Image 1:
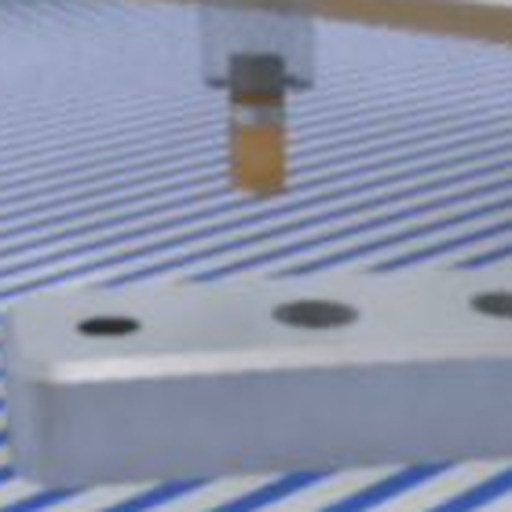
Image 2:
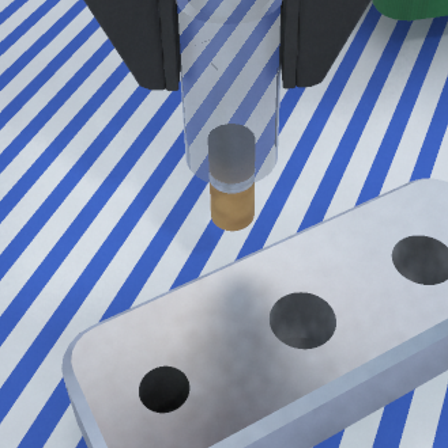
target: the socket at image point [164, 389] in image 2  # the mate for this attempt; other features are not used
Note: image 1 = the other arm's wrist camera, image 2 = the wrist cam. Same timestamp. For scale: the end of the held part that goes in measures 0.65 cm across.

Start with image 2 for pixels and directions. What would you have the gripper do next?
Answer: Tilt the held part's rear end 2.3 degrees closer to the camera, pivoting on its tip. Shift the held part 1.15 cm left and 2.11 cm closer to the camera. Then push it straight in.
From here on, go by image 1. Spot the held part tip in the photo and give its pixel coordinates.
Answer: (257,187)
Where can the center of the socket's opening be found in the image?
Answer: (108,326)
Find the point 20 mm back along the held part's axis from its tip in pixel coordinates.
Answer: (256,15)
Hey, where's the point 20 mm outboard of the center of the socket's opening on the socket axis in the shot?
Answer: (100,145)
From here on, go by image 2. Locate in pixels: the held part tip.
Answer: (232,215)
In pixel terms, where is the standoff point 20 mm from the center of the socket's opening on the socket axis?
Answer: (152,303)
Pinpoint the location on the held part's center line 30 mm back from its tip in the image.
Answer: (230,48)
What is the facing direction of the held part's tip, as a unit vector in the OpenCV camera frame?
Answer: [0.02, 0.77, 0.64]
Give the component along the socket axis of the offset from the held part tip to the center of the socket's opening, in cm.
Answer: 1.08 cm
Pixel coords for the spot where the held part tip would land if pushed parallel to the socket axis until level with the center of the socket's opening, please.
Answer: (233,260)
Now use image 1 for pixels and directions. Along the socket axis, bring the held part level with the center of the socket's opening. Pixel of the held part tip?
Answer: (258,276)
